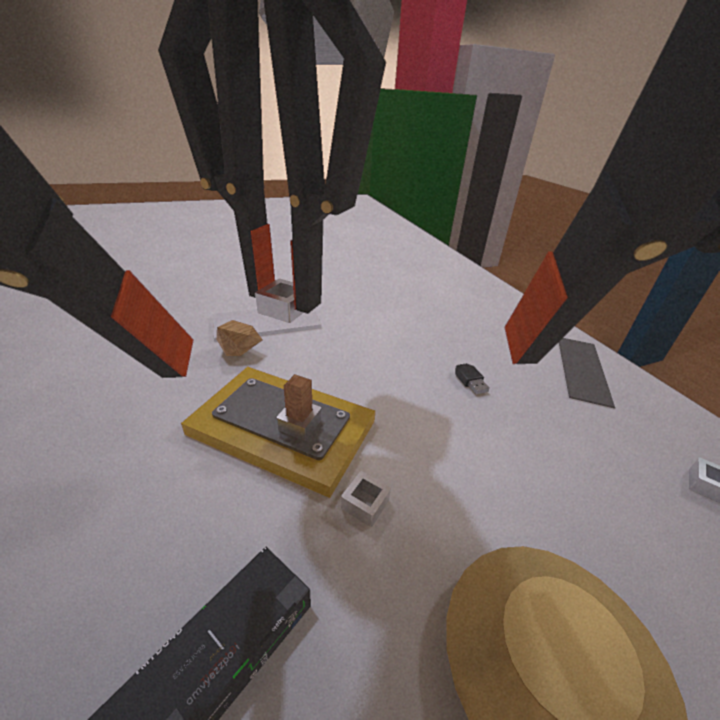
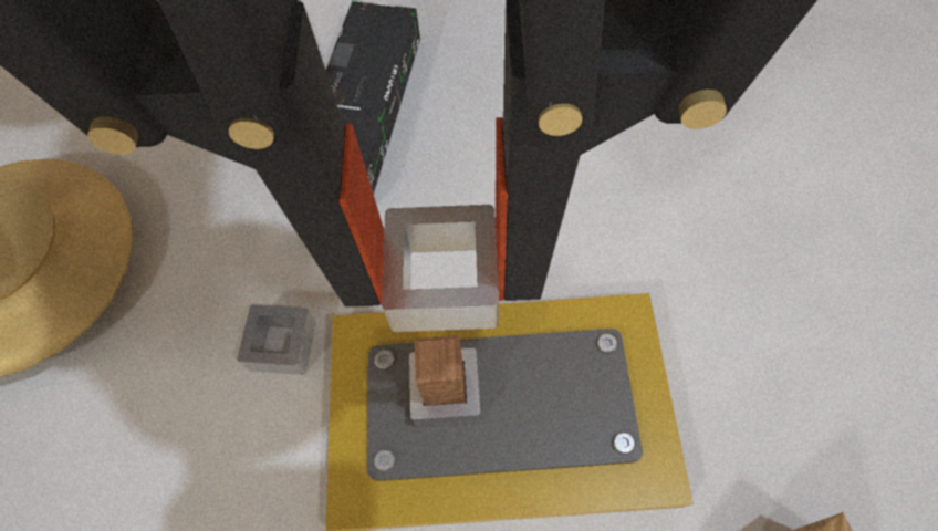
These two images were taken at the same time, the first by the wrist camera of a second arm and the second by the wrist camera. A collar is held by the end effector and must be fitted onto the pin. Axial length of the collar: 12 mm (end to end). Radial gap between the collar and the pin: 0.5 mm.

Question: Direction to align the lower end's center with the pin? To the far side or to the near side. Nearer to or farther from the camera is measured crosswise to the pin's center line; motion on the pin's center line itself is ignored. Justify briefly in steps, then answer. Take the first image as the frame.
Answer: The first image: lower end at (285, 309), pin at (297, 380)
The second image: lower end at (444, 281), pin at (437, 356)
Let g be the gap along the axis, d the offset away from the first image's camera, and s the offset to the right in the first image
s ≈ -4.5 mm
In the first image it looks 37.9 mm out along the axis: 0.77 g + 0.64 d + 0.01 s = 37.9
In the second image it looks 14.1 mm out along the axis: 0.31 g - 0.88 d - 0.37 s = 14.1
Solving: g = 47.2 mm, d = 2.5 mm
So: near side
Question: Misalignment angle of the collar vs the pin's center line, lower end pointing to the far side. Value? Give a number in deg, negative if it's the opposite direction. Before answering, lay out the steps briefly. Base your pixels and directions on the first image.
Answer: If it were straight, the collar would be seen about 61° from end-on
It's seen about 61° from end-on
Its upper end leans 61 - 61 = 0°
So: 0
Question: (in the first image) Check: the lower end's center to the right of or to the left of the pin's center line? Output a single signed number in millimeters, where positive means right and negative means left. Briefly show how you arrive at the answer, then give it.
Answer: Lower end at (285, 309), pin at (297, 380)
Gap along the axis ≈ 47.0 mm
Pushed straight on, it lands at (289, 378)
Its miss has a component of 7.6 px left
Scale that way ≈ 1.69 px/mm
Offset = 7.6 / 1.69 = 4.5 mm
So: -4.5
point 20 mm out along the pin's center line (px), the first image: (296, 353)
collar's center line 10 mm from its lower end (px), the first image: (283, 292)
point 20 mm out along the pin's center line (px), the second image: (430, 331)
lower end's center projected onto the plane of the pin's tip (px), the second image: (456, 353)
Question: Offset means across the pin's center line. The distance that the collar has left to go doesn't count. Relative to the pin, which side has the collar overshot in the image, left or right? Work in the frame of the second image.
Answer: Right
